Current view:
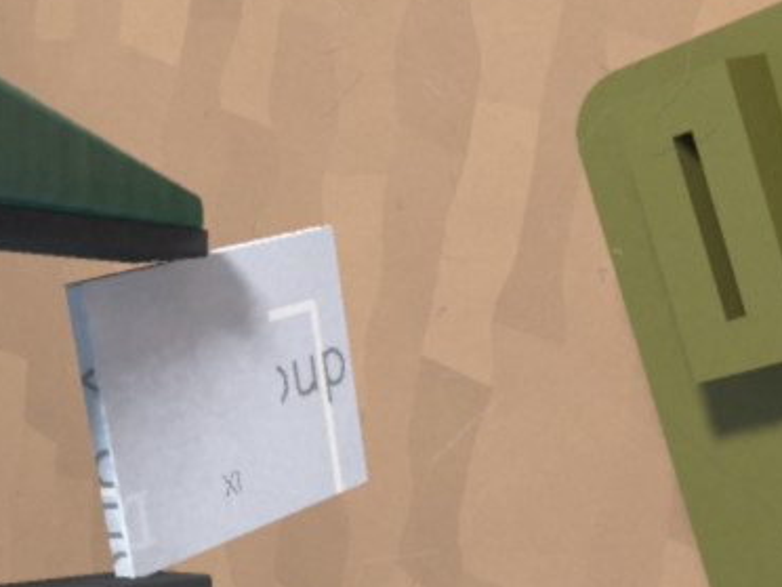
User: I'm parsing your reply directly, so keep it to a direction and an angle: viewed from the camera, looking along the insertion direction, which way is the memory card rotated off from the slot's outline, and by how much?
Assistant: clockwise 12°
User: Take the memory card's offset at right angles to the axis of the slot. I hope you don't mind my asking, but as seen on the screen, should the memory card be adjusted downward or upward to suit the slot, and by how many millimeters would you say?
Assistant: Upward, 1 mm
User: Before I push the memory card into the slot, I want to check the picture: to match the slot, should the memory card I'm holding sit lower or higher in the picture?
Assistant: higher
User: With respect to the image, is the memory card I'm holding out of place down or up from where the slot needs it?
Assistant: down
